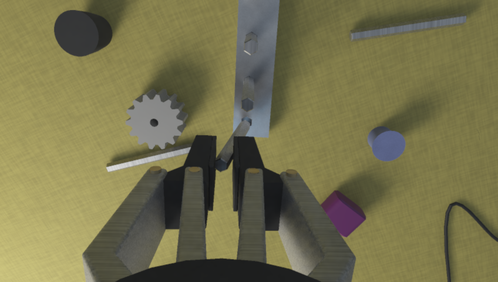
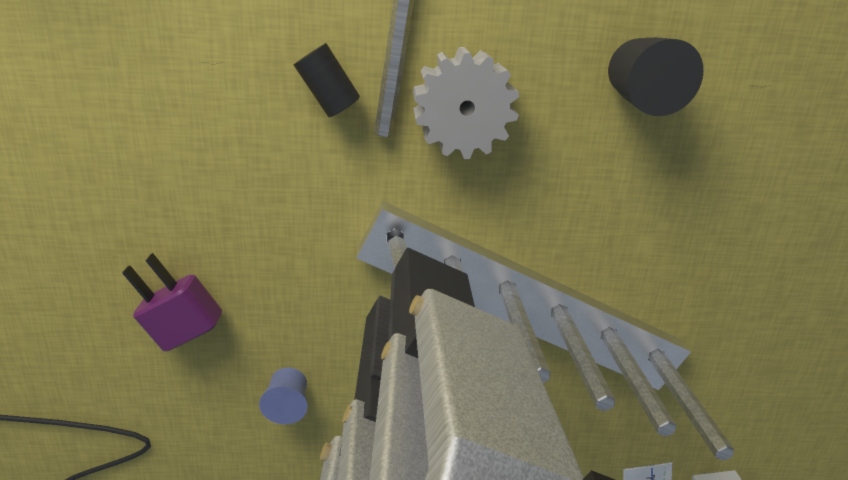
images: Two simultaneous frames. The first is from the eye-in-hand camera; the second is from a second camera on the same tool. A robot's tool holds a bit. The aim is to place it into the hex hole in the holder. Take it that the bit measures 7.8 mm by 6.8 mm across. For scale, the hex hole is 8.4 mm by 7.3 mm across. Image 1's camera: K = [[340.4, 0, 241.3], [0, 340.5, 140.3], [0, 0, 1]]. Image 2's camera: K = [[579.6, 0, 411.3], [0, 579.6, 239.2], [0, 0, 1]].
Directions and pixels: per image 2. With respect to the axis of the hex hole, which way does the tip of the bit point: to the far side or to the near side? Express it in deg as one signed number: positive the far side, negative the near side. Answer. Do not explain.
7

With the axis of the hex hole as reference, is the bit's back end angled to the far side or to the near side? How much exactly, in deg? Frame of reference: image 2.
near side, 7°

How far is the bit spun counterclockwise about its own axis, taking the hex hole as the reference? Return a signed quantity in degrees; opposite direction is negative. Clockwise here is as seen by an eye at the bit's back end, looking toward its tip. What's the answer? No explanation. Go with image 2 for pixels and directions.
0

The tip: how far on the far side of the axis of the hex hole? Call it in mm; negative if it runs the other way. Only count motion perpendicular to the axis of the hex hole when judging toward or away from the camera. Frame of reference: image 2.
-0.7

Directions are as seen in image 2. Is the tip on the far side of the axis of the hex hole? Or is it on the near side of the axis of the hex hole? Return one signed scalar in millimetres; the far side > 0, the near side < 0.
-0.7
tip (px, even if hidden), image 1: (245, 125)
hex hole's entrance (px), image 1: (246, 122)
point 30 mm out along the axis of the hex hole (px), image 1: (245, 135)
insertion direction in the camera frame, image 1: [0.03, -0.34, 0.94]
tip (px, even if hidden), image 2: (396, 244)
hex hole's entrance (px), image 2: (395, 237)
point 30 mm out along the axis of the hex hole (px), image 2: (396, 269)
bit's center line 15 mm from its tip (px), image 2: (400, 255)
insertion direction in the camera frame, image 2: [-0.04, -0.42, 0.91]
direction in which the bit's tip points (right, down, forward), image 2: [-0.12, -0.30, 0.95]
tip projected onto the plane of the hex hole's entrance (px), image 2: (396, 236)
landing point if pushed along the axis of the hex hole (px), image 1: (245, 121)
